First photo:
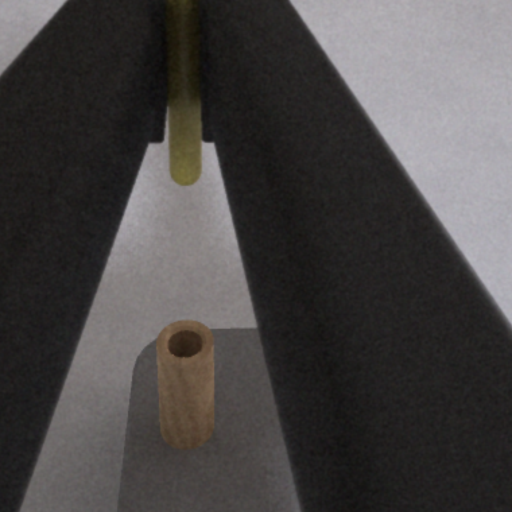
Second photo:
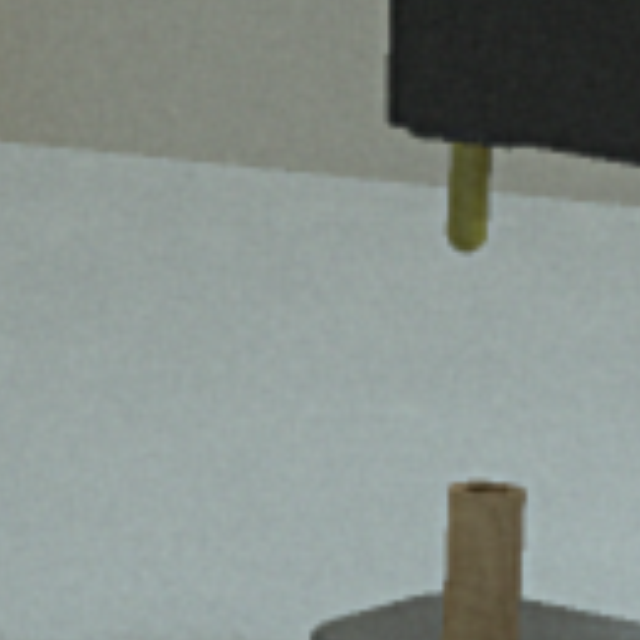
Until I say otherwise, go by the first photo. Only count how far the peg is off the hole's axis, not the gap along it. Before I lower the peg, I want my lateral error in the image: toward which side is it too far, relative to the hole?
The right.
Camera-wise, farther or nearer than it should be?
Farther
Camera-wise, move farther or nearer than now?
Nearer
